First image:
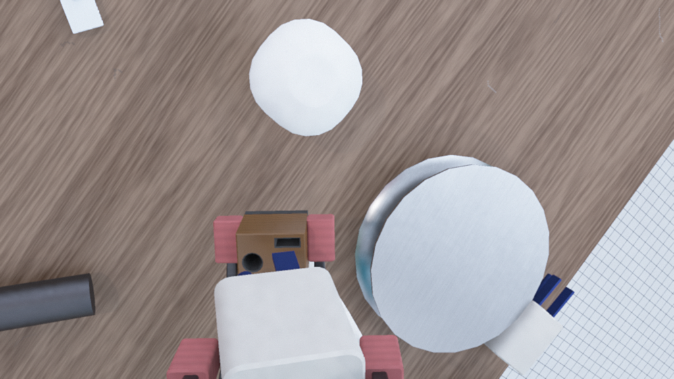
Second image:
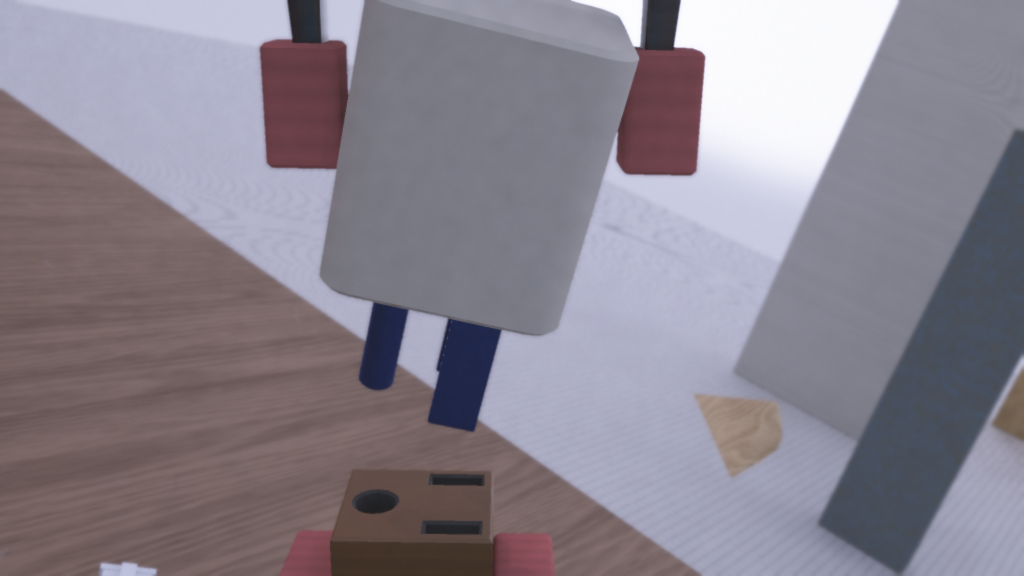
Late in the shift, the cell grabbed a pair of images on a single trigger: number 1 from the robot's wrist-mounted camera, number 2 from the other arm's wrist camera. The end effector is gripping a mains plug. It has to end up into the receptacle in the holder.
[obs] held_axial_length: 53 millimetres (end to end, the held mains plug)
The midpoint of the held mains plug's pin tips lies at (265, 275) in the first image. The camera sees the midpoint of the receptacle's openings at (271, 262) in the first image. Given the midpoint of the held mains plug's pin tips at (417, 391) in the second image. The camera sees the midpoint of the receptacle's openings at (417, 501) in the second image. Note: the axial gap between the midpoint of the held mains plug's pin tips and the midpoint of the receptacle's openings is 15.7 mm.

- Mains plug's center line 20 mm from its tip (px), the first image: (275, 315)
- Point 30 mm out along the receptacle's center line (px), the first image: (260, 305)
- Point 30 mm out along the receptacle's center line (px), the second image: (415, 298)
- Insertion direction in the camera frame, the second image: [-0.02, 0.95, 0.31]
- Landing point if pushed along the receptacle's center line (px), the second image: (418, 492)
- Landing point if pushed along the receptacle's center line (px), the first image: (270, 254)
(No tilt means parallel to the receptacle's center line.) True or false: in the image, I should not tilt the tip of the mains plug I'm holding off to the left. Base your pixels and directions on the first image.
True
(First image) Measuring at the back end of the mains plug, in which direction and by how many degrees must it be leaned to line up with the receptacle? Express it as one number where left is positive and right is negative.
+14°
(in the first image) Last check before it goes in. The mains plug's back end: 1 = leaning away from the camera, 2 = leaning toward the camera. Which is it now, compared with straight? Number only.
1
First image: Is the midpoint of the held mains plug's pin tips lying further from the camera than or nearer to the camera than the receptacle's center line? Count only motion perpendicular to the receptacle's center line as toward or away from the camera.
Nearer
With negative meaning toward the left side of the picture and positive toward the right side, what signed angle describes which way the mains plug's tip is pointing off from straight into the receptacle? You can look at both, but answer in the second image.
-11°
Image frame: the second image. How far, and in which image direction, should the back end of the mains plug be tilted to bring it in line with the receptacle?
11° to the left
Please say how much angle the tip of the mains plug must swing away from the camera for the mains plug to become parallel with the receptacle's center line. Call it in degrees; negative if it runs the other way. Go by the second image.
-10
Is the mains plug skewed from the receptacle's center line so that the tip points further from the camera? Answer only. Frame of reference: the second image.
Yes
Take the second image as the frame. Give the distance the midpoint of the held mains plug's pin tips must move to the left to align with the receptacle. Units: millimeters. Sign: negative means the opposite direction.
0.2
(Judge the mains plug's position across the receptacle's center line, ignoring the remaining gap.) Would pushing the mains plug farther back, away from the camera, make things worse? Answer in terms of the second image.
Yes
